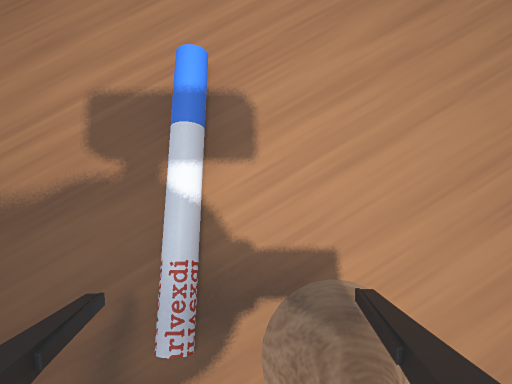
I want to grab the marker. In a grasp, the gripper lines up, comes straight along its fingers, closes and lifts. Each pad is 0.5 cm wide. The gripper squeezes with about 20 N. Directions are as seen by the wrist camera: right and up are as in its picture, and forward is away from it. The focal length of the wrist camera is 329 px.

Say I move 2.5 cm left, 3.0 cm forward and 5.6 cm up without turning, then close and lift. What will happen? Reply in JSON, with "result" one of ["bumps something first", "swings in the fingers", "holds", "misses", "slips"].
{"result": "misses"}
